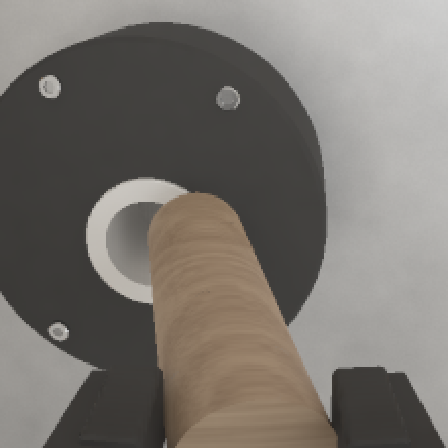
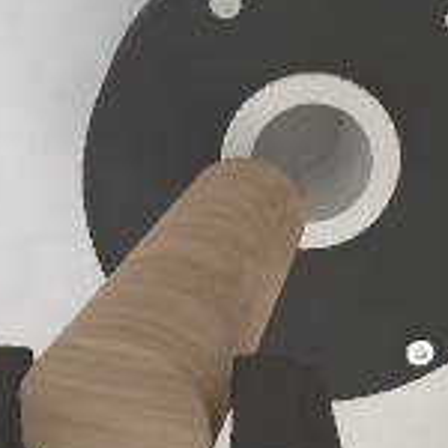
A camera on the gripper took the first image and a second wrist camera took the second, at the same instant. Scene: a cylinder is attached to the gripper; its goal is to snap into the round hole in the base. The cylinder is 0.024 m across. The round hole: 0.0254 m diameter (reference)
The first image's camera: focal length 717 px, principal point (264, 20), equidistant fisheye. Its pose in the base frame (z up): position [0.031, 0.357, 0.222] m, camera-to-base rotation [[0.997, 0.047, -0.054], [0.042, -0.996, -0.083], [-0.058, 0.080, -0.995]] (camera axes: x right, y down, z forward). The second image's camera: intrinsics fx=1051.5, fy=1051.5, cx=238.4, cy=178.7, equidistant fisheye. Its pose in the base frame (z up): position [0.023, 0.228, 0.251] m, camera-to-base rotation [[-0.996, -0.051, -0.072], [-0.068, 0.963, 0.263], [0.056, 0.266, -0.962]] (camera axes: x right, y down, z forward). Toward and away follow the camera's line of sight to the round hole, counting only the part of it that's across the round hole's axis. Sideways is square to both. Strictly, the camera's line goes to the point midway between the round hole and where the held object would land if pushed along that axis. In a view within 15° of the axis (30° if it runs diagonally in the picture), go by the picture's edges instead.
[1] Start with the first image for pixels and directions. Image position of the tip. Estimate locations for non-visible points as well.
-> (195, 237)
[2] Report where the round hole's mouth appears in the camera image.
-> (150, 245)
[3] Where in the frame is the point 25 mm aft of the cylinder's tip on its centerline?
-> (206, 280)
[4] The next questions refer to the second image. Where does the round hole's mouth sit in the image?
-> (311, 163)
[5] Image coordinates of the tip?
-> (244, 216)
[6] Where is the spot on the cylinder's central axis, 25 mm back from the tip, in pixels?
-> (218, 257)
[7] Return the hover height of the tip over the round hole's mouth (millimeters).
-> 12.0
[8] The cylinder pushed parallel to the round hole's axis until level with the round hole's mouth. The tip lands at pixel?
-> (240, 198)
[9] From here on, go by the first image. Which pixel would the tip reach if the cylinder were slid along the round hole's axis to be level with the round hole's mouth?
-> (202, 221)
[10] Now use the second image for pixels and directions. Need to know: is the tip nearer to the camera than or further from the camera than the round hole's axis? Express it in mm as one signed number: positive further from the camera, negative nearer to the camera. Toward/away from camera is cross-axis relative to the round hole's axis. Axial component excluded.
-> 2.3
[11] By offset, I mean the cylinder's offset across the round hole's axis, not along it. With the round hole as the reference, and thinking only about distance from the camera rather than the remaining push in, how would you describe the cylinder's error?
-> Further from the camera than the target
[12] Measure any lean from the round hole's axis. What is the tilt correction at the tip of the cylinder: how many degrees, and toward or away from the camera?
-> 5.1° toward the camera
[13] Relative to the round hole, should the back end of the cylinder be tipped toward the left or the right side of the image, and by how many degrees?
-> Toward the right side, 12.8 degrees
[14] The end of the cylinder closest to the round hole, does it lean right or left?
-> It leans right.
